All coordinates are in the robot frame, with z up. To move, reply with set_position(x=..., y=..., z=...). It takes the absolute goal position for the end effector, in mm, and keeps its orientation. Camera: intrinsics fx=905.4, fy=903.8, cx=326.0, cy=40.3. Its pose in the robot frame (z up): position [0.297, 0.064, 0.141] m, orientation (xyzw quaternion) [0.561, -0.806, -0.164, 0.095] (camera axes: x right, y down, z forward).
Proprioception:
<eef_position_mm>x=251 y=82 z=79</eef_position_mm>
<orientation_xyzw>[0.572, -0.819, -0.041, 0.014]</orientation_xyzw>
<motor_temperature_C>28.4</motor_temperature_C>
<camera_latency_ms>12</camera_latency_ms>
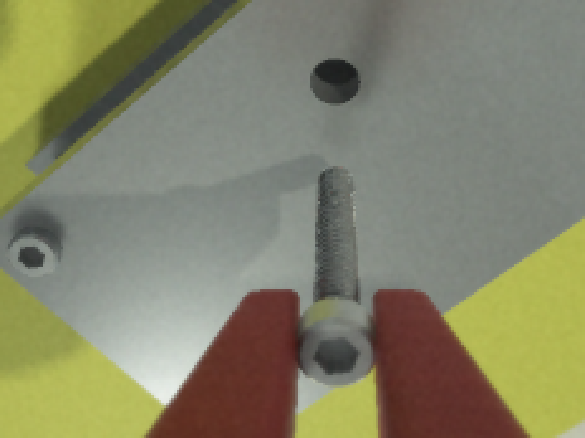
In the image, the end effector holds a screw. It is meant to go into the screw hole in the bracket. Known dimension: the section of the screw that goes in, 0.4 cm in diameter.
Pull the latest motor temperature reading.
28.4 C
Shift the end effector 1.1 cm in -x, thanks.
set_position(x=240, y=82, z=79)
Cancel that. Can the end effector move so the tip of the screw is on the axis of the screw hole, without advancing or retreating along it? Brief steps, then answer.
Now at x=251 y=82 z=79
Move by x=9 y=-3 z=0
x: 251 + 9 = 260
y: 82 - 3 = 79
z: 79 + 0 = 79
Answer: set_position(x=260, y=79, z=79)
